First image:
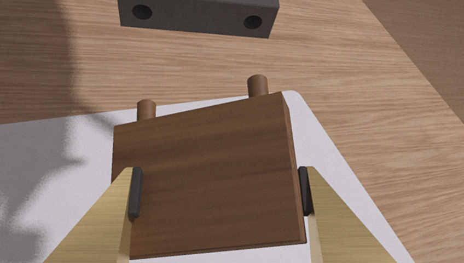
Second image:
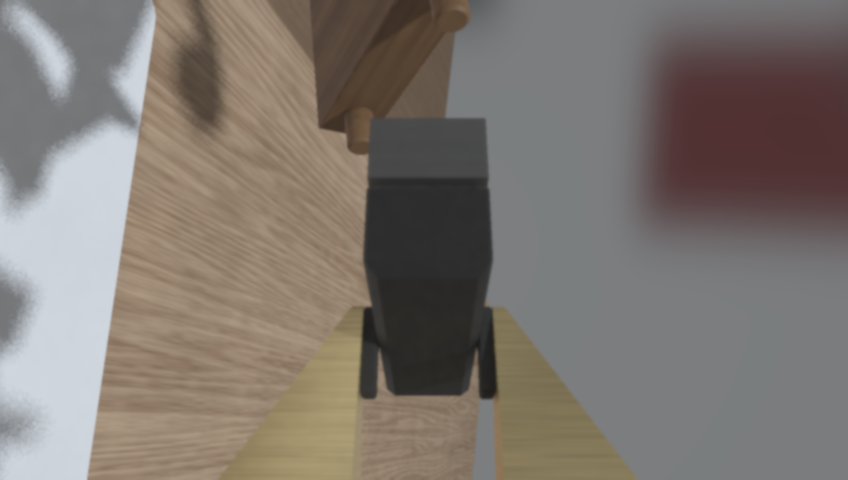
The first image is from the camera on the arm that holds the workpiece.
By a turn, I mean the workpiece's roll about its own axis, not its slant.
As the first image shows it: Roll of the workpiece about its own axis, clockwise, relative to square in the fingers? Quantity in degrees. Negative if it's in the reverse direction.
-20
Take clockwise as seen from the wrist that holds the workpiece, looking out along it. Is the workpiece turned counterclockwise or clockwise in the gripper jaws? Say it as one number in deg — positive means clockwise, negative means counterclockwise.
-20
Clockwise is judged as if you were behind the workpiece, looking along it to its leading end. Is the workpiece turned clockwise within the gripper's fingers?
No
